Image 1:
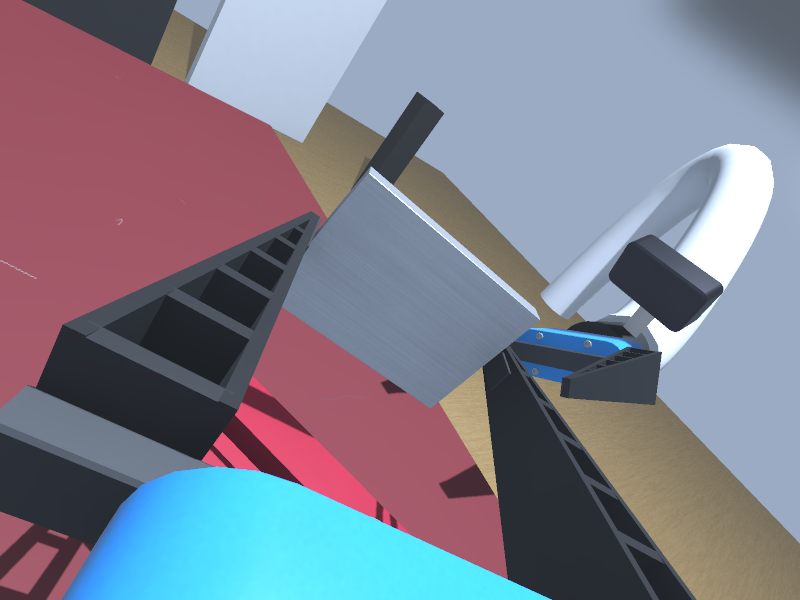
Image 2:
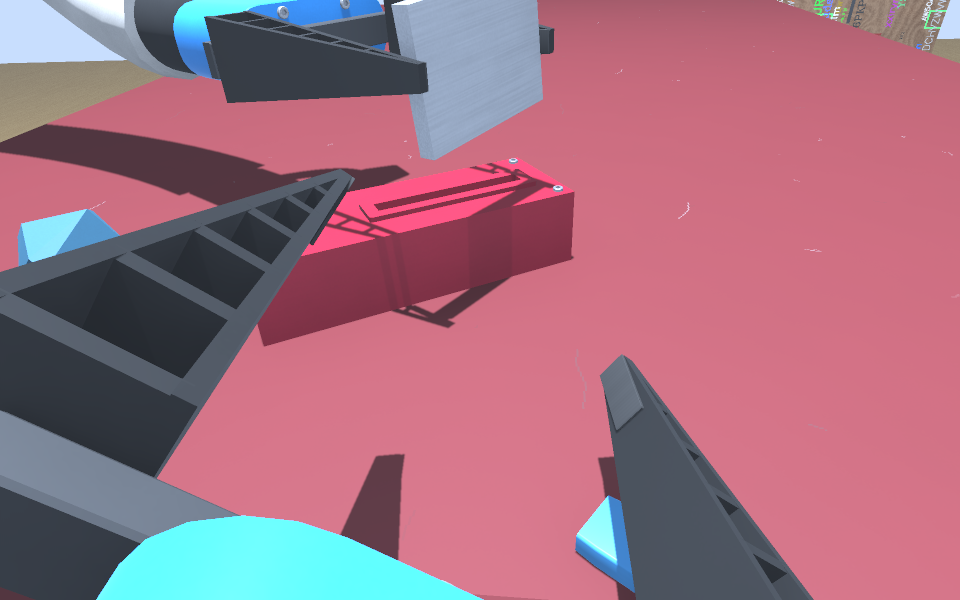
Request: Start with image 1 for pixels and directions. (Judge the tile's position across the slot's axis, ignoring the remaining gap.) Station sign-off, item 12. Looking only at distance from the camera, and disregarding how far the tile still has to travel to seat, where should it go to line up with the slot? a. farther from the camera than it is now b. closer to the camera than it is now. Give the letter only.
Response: b
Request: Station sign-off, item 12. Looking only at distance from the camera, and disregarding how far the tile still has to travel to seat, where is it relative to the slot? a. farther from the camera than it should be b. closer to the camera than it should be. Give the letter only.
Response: a
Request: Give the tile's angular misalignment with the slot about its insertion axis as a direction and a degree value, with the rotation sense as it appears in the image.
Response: anticlockwise 25.6 deg
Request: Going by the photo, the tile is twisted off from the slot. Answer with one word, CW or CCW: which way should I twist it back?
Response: CW
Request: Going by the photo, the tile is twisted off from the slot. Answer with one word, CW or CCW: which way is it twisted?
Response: CCW
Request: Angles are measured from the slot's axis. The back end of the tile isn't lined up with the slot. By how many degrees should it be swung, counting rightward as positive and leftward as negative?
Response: -5.5°
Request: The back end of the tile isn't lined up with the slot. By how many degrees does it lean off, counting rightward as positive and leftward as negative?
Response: +5.5°
